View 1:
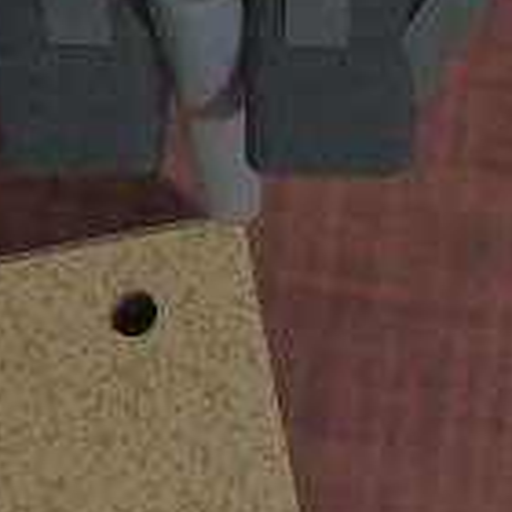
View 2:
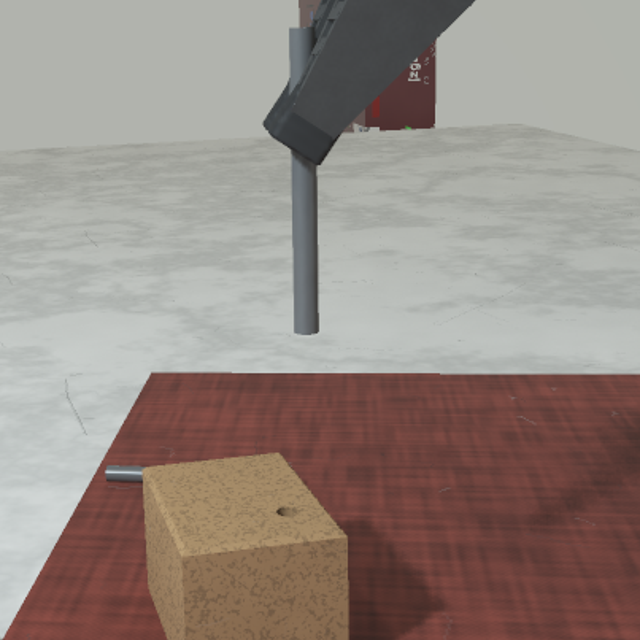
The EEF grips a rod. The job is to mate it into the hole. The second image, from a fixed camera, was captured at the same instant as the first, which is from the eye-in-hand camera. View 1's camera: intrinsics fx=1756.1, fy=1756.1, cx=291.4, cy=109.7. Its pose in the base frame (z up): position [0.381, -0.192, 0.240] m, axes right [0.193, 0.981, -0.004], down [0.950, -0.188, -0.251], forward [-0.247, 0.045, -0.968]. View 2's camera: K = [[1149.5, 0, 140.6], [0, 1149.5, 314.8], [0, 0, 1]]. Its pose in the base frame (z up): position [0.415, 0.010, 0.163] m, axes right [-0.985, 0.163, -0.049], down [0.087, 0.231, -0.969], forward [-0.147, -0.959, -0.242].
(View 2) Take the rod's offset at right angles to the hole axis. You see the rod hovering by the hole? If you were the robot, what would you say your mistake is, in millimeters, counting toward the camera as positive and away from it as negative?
+11.2 mm
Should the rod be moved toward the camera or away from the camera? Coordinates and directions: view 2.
away from the camera
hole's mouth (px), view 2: (288, 511)
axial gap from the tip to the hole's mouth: 41.5 mm
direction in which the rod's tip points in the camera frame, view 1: [0.01, 0.25, 0.97]
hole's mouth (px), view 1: (132, 312)
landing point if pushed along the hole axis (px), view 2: (309, 535)
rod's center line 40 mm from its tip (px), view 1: (204, 52)
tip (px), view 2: (306, 331)
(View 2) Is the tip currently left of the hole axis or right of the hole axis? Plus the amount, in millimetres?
right, 4.2 mm
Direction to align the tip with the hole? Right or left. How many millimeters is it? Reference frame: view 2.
left, 4.2 mm
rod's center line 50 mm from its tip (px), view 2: (302, 59)
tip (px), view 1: (232, 198)
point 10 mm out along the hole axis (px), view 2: (287, 466)
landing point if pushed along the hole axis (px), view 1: (247, 281)
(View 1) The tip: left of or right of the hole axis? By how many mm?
right, 11.5 mm
